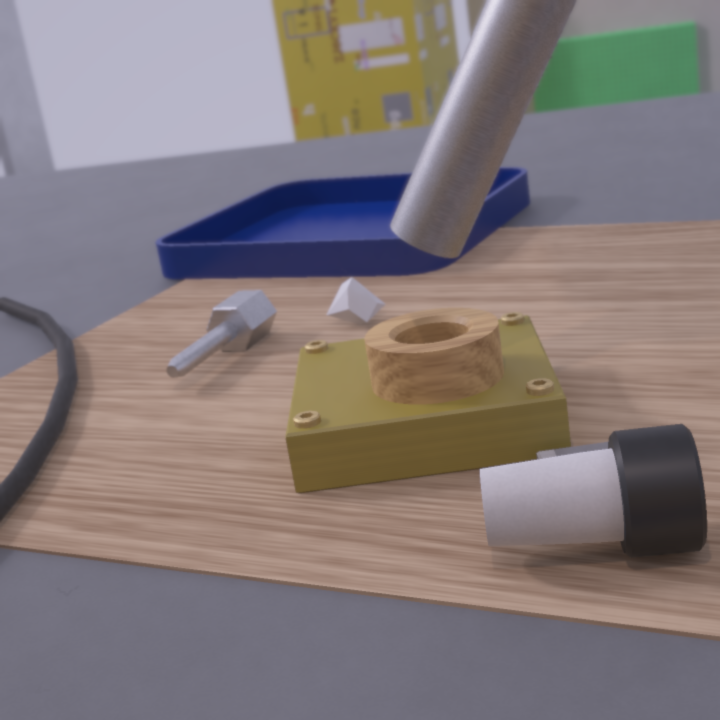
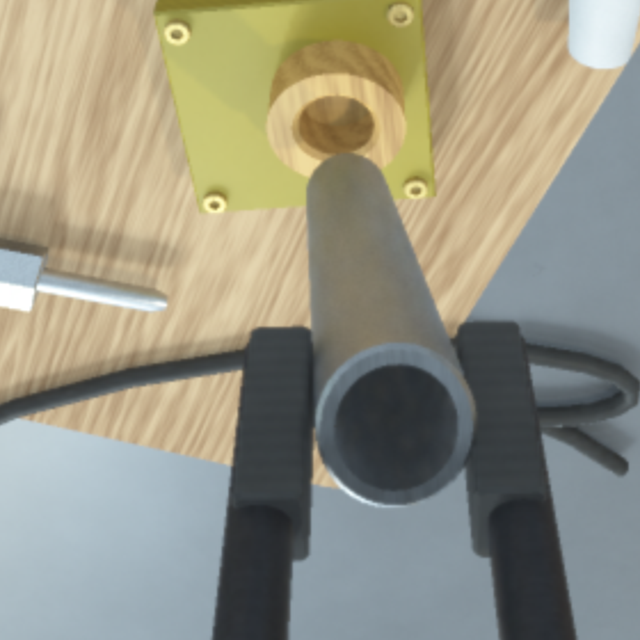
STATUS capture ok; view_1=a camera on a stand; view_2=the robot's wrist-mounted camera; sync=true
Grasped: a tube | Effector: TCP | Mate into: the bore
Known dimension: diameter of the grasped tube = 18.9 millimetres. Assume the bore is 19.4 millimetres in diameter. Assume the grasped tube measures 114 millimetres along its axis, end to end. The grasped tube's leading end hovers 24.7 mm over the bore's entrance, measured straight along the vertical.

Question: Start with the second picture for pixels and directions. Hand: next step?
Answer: Tilt the tube's tail end 3° to the left and 31° away from the viewer, pivoting on its tip. Shift the tube 3.0 mm to the left and 2.0 mm away from the viewer. Then guide it straight in.
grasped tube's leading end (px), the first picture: (425, 239)
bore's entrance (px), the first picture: (431, 329)
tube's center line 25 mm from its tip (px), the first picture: (465, 147)
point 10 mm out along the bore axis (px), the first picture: (425, 292)
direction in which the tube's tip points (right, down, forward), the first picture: [-0.37, 0.83, 0.41]
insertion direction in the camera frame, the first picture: [0.15, 0.93, 0.33]
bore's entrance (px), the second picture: (336, 129)
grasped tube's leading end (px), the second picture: (347, 194)
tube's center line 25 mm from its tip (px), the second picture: (353, 223)
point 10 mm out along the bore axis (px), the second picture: (335, 156)
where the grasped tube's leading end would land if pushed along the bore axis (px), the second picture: (348, 123)
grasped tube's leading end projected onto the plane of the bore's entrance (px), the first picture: (438, 332)
